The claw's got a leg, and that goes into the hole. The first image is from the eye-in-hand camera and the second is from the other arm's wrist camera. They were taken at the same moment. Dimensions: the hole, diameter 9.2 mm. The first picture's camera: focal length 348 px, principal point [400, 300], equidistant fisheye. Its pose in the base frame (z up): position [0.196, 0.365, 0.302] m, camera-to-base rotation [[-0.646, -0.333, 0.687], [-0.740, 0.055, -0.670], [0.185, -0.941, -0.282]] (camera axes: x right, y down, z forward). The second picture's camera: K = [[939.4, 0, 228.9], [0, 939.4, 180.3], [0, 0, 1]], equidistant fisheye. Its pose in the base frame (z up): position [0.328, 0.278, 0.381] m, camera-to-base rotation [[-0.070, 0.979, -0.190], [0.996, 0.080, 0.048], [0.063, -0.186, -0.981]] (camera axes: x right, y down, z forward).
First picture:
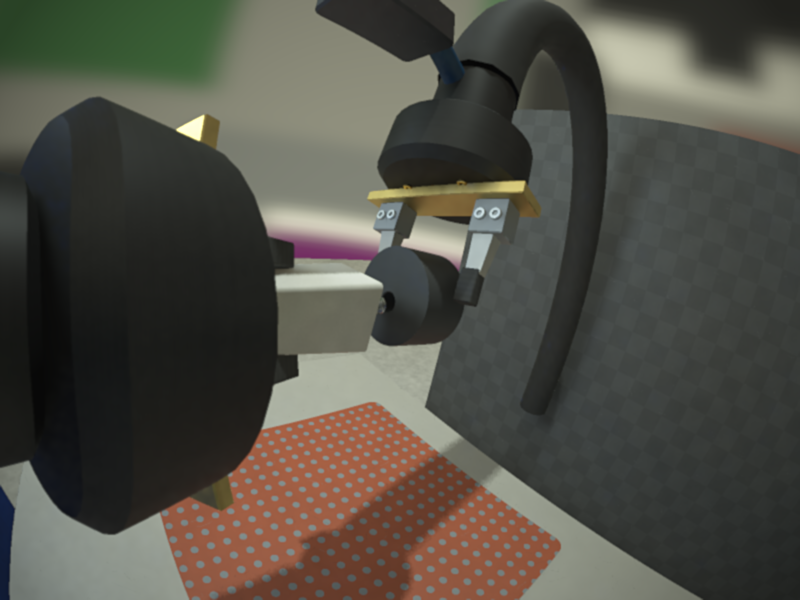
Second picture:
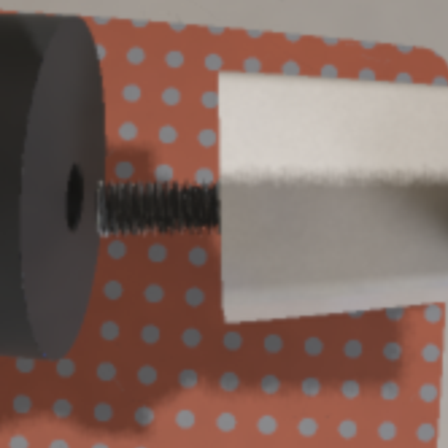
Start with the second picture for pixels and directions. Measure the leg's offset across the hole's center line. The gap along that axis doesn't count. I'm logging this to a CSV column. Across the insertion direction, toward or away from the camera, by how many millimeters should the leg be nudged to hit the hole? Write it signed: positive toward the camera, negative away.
2.0
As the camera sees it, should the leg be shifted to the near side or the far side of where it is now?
the near side
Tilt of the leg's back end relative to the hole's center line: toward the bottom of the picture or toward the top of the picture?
Up
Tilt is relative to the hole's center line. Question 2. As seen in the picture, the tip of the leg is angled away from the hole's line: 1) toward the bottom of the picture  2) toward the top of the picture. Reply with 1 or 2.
1
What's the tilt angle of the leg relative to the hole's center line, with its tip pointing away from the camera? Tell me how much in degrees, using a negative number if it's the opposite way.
-3
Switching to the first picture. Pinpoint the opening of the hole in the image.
[387, 301]
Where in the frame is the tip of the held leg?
[380, 305]
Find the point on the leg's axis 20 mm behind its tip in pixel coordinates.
[345, 306]
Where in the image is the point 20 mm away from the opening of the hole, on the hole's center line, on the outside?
[352, 299]
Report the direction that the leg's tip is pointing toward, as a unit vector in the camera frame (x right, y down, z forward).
[0.66, -0.01, 0.75]
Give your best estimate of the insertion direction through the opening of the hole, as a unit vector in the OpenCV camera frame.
[0.71, 0.06, 0.70]
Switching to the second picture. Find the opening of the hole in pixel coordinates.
[75, 197]
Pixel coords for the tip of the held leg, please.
[99, 209]
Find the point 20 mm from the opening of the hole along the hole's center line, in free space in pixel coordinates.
[222, 206]
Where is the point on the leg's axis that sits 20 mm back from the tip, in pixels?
[245, 206]
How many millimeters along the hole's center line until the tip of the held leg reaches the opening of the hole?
3.1 mm
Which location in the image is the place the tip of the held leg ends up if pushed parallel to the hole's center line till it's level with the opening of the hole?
[77, 207]
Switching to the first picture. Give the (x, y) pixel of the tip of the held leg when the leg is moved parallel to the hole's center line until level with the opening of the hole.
[385, 305]
